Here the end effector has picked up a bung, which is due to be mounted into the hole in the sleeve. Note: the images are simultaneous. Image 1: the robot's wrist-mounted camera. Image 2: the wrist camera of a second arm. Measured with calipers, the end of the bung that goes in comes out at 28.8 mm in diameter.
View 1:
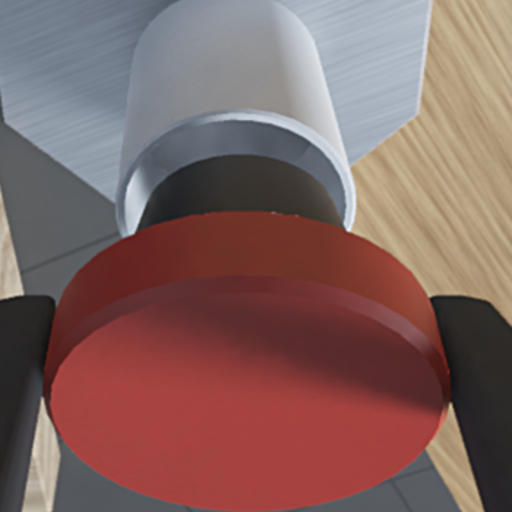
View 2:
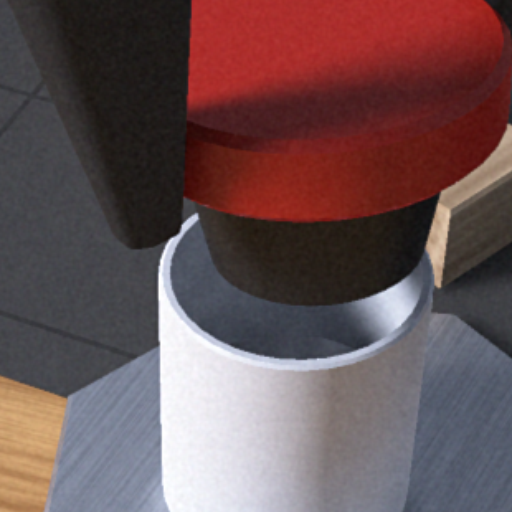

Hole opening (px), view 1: (235, 212)
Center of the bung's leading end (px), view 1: (239, 225)
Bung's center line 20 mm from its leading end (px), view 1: (243, 375)
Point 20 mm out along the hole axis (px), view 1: (244, 332)
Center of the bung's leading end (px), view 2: (317, 243)
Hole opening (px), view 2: (296, 271)
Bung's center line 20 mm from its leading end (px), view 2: (314, 79)
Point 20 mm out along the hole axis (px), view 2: (303, 128)
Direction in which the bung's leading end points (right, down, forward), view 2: [0.08, 0.71, 0.70]
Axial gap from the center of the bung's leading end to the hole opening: 7 mm
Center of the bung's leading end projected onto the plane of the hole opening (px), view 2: (314, 287)
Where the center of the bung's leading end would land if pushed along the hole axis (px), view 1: (237, 191)
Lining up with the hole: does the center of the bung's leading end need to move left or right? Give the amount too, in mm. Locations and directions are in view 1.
0 mm
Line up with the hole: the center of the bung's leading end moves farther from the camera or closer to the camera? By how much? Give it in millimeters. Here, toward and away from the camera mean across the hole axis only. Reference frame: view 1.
Farther, 3 mm
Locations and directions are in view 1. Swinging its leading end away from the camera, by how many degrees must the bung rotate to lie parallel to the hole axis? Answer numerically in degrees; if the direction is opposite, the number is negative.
7.6
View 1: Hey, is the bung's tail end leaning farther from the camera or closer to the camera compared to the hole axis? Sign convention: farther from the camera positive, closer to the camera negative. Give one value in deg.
7.6
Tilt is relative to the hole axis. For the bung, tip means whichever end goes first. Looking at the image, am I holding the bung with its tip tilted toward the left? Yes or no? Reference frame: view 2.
No
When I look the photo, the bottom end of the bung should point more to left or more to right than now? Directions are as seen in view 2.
left
